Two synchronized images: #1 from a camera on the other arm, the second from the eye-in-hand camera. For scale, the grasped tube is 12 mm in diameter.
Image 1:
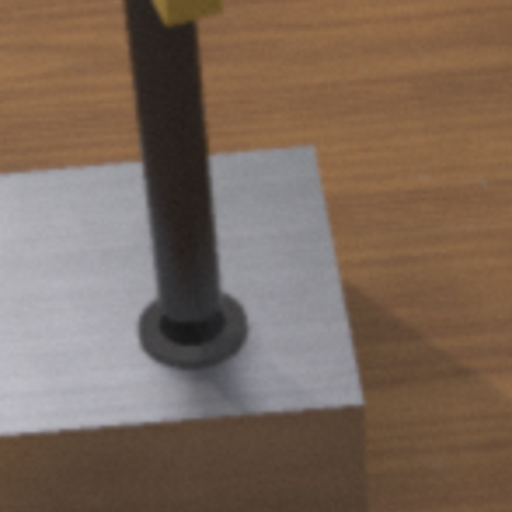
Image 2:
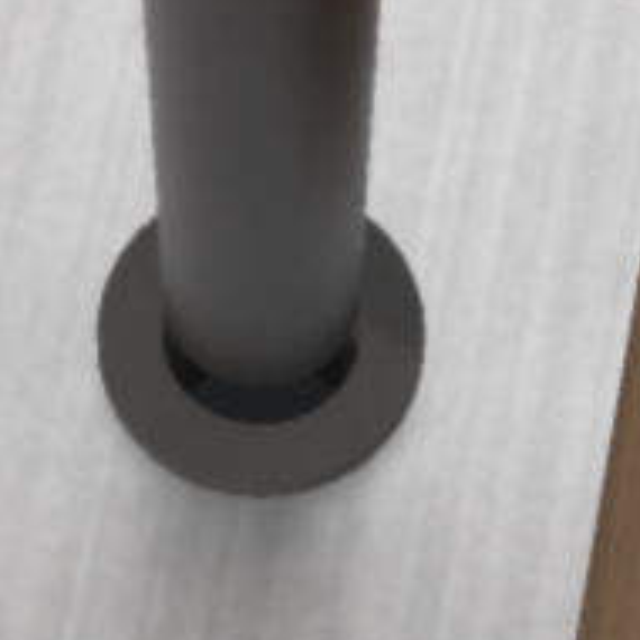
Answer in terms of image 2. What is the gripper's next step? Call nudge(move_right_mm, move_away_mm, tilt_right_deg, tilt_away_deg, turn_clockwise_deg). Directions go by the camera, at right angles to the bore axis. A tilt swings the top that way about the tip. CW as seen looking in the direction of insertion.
nudge(0.0, -0.1, 0, 0, 0)
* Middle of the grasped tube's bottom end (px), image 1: [190, 300]
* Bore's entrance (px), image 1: [192, 323]
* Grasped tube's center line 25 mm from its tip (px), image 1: [179, 194]
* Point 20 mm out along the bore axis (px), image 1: [183, 240]
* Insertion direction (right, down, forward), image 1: [0.11, 0.85, 0.52]
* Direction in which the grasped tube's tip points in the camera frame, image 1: [0.11, 0.85, 0.52]
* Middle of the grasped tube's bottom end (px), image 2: [261, 294]
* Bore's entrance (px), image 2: [260, 330]
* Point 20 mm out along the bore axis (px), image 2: [259, 197]
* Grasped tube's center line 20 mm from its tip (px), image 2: [261, 153]
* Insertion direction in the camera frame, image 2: [0.00, 0.26, 0.97]
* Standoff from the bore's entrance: 5.6 mm
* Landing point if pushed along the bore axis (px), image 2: [261, 329]
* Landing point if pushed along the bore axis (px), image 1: [192, 323]
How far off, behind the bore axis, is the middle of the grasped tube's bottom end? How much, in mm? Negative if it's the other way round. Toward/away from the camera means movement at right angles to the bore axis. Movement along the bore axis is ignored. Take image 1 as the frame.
0.0
